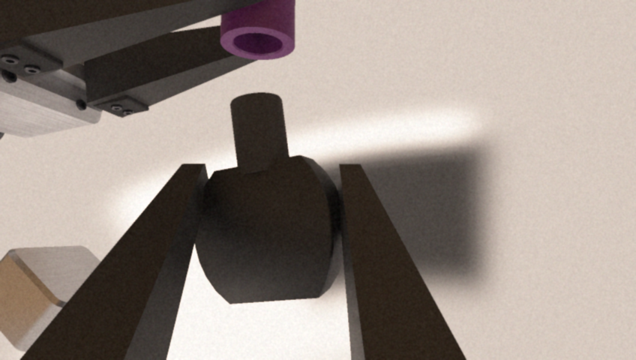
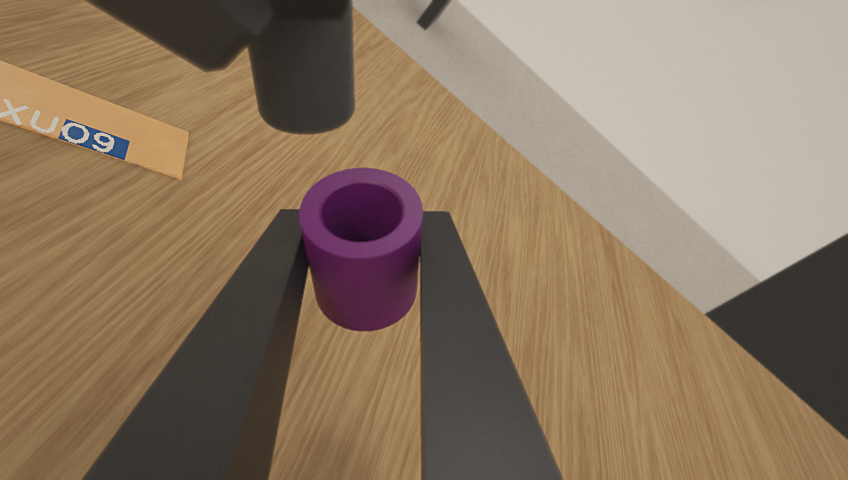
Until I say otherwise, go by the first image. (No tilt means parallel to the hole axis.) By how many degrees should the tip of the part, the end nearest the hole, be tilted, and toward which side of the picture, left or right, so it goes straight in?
7.5° to the right
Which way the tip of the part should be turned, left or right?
It should be turned to the right.
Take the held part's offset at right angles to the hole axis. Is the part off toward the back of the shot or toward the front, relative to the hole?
Toward the front
